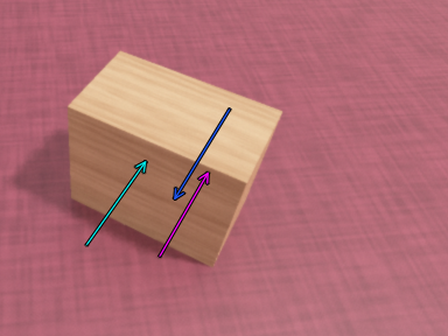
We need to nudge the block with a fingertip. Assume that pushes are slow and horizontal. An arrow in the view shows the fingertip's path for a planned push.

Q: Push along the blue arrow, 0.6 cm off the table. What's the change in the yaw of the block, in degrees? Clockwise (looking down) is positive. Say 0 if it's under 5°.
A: 48
